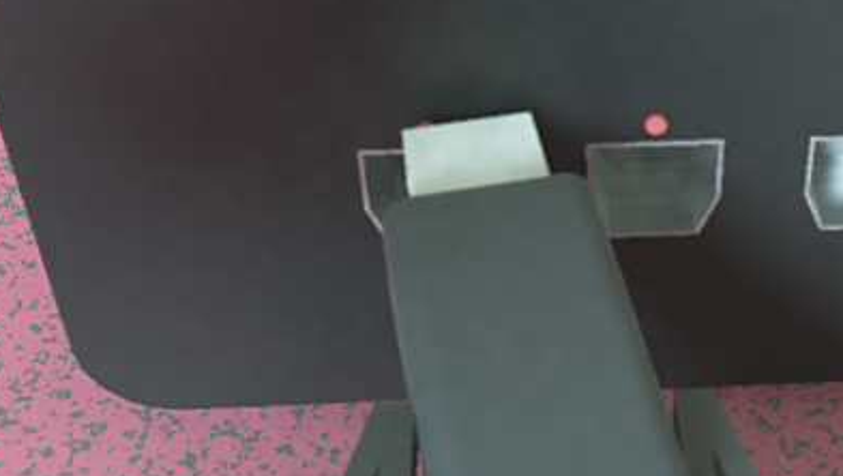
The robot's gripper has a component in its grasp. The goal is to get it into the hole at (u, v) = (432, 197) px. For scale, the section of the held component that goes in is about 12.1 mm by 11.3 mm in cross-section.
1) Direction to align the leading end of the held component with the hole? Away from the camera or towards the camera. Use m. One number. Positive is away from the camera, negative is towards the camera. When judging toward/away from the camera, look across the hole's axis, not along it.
0.007
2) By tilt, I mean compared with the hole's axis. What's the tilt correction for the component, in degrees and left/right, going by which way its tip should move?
10° right
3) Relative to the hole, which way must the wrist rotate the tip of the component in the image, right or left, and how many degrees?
Right, 10 degrees
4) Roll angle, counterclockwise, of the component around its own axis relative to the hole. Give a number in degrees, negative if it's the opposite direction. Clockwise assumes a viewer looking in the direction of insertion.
0
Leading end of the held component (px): [469, 165]
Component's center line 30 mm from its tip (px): [528, 394]
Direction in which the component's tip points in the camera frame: [-0.26, -0.65, 0.71]
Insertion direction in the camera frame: [-0.08, -0.67, 0.74]
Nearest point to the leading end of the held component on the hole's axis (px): [431, 217]
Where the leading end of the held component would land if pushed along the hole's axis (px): [469, 144]
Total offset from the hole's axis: 0.008 m
